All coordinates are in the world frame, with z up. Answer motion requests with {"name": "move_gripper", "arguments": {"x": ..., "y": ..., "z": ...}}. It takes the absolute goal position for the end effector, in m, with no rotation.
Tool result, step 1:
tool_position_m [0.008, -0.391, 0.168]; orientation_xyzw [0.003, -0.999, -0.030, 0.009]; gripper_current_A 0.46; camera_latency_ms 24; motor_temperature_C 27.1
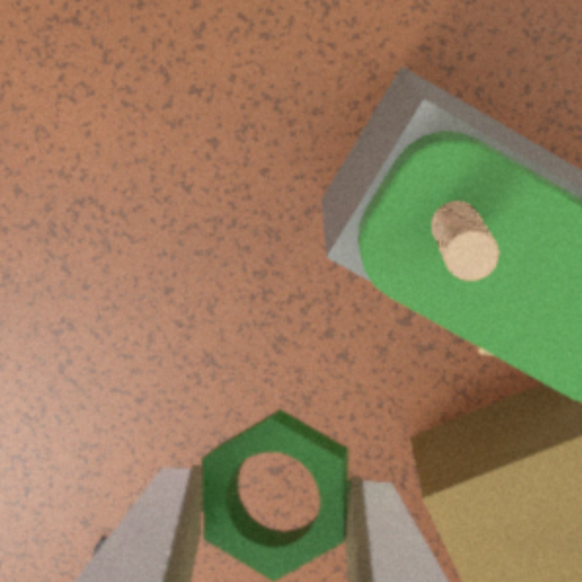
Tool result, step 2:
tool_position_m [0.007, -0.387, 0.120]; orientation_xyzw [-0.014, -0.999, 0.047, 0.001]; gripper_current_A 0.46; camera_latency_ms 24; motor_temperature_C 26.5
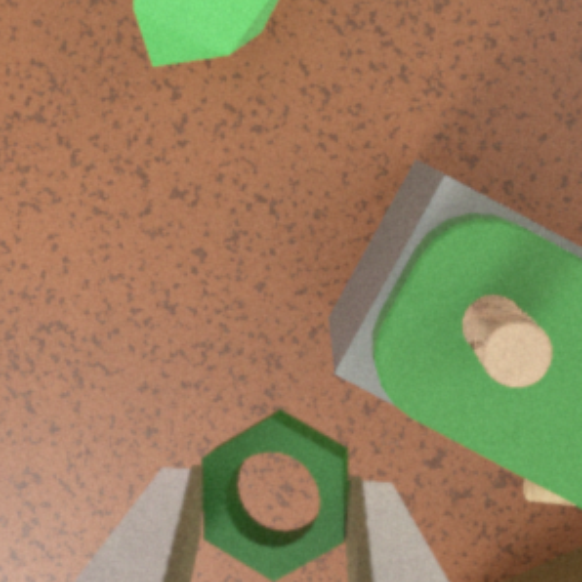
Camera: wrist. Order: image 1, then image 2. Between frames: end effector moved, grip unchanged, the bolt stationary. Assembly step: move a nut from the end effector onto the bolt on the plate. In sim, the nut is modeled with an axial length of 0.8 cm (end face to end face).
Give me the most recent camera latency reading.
24 ms
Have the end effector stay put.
{"name": "move_gripper", "arguments": {"x": 0.007, "y": -0.387, "z": 0.120}}
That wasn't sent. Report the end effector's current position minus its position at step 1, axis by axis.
[-0.001, 0.004, -0.048]
